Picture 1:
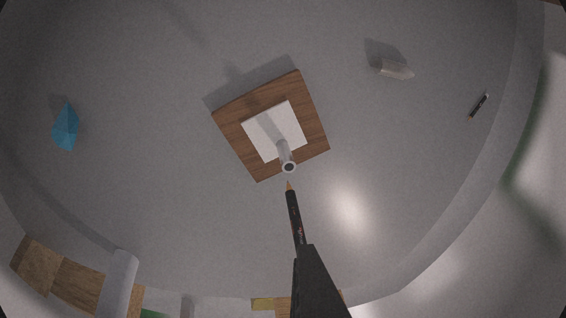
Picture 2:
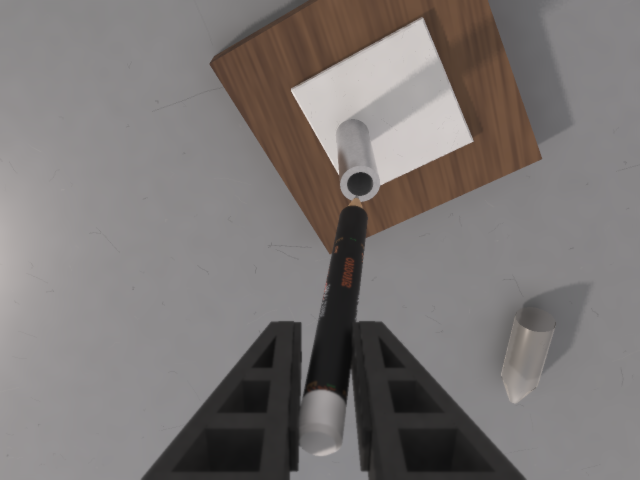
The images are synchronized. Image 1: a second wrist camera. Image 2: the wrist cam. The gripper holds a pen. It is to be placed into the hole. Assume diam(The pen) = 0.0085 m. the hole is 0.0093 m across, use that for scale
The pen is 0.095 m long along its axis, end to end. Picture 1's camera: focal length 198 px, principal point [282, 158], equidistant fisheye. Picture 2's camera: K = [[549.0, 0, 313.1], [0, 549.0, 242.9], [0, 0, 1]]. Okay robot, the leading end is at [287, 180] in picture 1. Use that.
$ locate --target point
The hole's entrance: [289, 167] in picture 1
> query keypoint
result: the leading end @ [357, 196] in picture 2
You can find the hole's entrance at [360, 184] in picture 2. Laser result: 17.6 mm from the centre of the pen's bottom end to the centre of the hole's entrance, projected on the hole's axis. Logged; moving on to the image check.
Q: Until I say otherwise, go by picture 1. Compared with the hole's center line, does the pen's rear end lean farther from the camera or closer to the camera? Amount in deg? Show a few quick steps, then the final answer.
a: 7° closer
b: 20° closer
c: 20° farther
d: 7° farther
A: Leading end at [287, 180]
50 mm back along its center line: [297, 230]
If it were straight, that would be at [299, 224]
The difference has a component of 5.5 px farther from the camera
At about 0.84 px/mm, that's 5.5 / 0.84 = 6.5 mm
Its rear end leans asin(6.5 / 50) = 7° that way, so its leading end points closer to the camera
So: d

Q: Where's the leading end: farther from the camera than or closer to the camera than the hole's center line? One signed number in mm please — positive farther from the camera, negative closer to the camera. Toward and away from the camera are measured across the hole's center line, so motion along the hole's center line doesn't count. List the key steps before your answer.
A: Picture 1: leading end at [287, 180], hole at [289, 167]
Picture 2: leading end at [357, 196], hole at [360, 184]
Let g be the gap along the axis, d the offset away from picture 1's camera, and s the offset to the right in picture 1
s ≈ -4.9 mm
In picture 1 it looks 11.0 mm out along the axis: 0.58 g + 0.81 d + 0.02 s = 11.0
In picture 2 it looks -1.6 mm across the axis (right is positive): -0.99 d + 0.13 s = -1.6
Solving: g = 17.8 mm, d = 1.0 mm
So: 1.0

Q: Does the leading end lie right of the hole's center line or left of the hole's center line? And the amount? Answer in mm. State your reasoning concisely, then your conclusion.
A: Leading end at [287, 180], hole at [289, 167]
Gap along the axis ≈ 17.6 mm
Pushed straight in, it lands at [284, 169]
Its miss has a component of 5.1 px left
Scale that way ≈ 1.06 px/mm
Offset = 5.1 / 1.06 = 4.8 mm
So: 4.8 mm left
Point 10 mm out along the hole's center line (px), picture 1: [291, 173]
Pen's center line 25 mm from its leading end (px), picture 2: [350, 236]
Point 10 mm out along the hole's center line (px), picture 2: [362, 197]
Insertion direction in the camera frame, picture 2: [0.00, -0.54, 0.84]
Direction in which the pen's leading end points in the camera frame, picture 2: [0.14, -0.53, 0.84]
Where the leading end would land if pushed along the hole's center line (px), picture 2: [353, 172]
